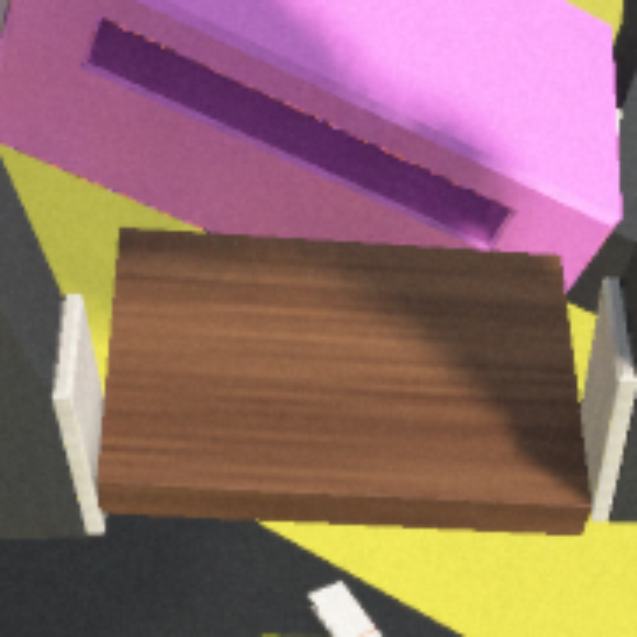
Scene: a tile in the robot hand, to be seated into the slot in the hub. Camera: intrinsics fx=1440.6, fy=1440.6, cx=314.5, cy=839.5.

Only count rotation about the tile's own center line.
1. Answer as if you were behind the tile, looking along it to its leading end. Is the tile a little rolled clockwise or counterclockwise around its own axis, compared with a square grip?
Clockwise
